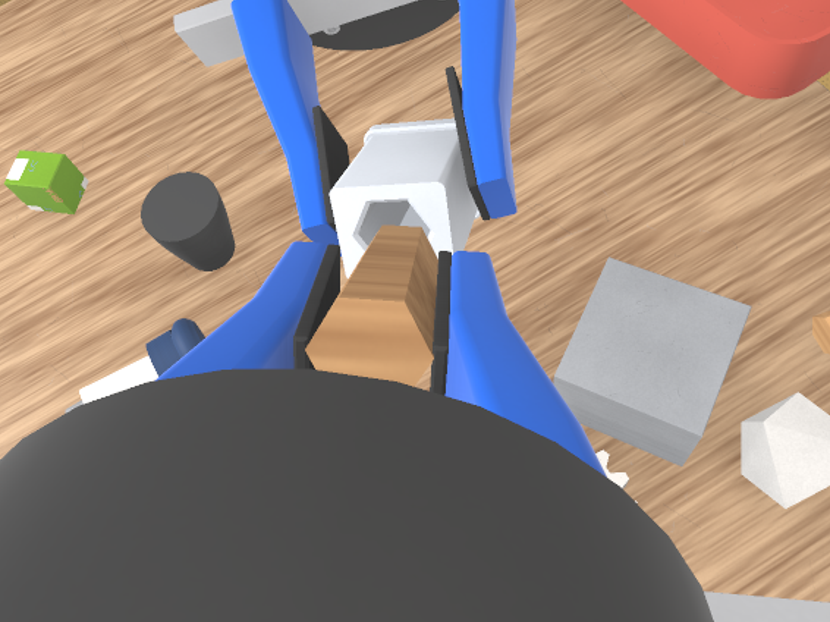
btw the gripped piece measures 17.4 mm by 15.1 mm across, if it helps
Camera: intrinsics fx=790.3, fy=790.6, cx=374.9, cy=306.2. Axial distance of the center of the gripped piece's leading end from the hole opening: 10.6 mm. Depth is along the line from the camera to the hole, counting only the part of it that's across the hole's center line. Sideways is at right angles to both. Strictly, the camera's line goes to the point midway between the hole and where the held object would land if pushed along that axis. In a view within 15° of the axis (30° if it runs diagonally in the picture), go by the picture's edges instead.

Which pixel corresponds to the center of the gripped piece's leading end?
(400, 259)

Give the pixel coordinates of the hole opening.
(393, 234)

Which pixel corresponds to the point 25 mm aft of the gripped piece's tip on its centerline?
(392, 283)

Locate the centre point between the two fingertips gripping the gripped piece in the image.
(387, 302)

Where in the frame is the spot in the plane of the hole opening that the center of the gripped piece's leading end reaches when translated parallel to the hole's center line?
(410, 238)

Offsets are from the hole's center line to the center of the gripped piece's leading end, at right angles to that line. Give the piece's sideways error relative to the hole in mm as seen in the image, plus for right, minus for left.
+4.1 mm

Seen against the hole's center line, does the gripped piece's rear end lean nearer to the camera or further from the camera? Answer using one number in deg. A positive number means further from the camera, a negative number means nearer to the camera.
-20.3

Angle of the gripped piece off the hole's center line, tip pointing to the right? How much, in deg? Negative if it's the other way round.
-0.9

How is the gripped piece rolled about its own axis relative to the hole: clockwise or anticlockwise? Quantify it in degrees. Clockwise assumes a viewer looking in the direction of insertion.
8.9° clockwise

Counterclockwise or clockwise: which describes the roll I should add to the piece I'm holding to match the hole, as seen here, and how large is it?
Counterclockwise, 8.9°.
